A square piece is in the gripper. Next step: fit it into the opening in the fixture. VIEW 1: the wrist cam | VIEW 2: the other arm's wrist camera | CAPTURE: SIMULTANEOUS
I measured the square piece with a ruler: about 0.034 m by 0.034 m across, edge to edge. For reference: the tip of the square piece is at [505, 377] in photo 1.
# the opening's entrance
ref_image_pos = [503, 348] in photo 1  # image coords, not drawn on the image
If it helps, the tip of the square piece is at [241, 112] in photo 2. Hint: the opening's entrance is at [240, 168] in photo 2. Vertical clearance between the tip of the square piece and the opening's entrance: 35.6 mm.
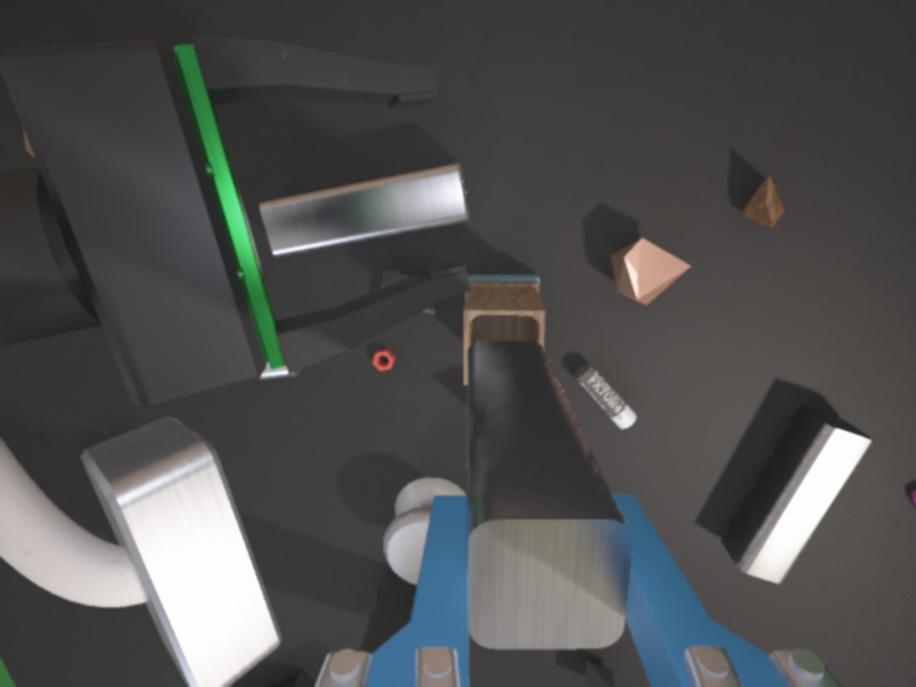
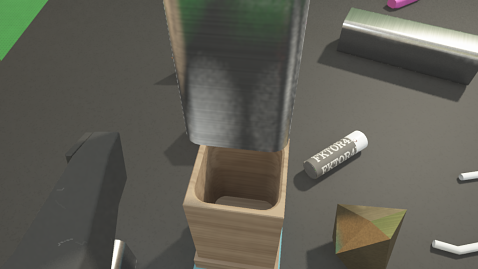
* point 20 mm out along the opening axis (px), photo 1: [504, 362]
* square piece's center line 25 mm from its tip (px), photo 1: [510, 401]
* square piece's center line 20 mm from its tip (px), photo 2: [241, 65]
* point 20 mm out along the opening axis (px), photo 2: [239, 139]
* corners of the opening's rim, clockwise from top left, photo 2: [208, 133], [283, 141], [277, 211], [190, 199]
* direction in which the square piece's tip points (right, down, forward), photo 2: [0.01, 0.69, 0.73]
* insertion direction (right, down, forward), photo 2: [0.02, 0.65, 0.76]
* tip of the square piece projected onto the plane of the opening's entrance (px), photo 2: [242, 168]
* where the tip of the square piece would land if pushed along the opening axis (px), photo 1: [503, 350]
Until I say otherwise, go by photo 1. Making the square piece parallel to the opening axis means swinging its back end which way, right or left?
left
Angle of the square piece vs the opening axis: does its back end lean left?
no
